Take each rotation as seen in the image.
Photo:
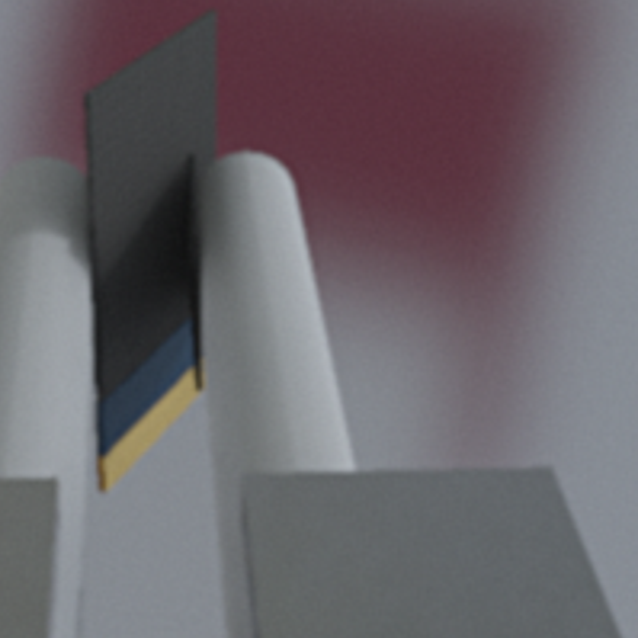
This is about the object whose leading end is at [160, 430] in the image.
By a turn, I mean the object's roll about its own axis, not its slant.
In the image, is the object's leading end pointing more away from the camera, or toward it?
away

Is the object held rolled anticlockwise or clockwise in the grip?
clockwise

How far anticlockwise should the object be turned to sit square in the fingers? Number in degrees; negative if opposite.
30
